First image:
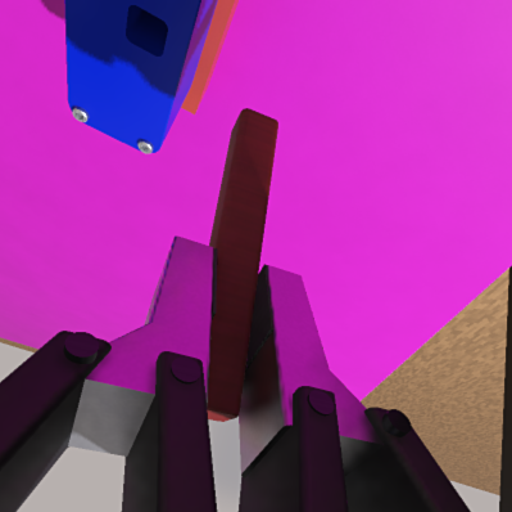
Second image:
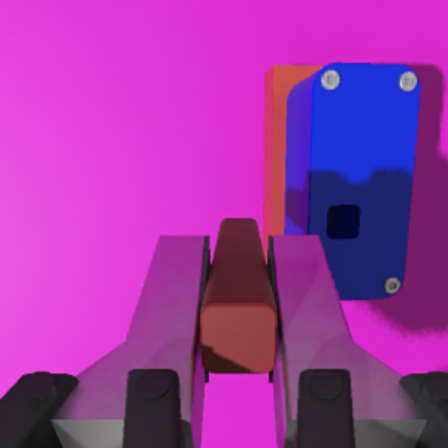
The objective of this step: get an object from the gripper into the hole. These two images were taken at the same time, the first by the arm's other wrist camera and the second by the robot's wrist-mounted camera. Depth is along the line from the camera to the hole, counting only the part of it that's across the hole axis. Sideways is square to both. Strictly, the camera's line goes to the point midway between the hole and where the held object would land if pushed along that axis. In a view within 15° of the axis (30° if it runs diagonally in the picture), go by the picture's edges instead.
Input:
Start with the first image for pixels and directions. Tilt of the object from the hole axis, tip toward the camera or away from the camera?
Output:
away
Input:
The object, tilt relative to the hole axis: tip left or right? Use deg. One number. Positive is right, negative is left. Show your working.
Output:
Tip at (254, 128)
50 mm back along its center line: (228, 282)
If it were straight, that would be at (197, 276)
The difference has a component of 27.9 px right
At about 4.12 px/mm, that's 27.9 / 4.12 = 6.8 mm
Its back end leans asin(6.8 / 50) = 8° that way, so its tip points left
Answer: -8
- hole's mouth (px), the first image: (146, 32)
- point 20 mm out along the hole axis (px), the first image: (118, 78)
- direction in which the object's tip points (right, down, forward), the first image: [0.15, -0.90, 0.40]
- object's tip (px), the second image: (238, 236)
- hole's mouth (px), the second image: (343, 222)
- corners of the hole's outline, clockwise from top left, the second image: (327, 205), (360, 204), (358, 238), (326, 239)
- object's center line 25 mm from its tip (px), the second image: (238, 255)
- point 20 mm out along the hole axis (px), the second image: (366, 229)
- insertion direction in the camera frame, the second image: [-0.14, -0.26, 0.96]
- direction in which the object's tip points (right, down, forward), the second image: [0.00, -0.31, 0.95]
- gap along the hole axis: 14.9 mm
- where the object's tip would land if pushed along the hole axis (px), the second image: (232, 230)
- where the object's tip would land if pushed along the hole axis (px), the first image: (268, 92)
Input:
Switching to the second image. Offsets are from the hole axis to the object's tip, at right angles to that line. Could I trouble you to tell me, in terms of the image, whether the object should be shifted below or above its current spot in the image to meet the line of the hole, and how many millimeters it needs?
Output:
Above, 18.7 mm
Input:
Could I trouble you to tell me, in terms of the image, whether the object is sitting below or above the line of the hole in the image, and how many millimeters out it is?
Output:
Below, 18.7 mm
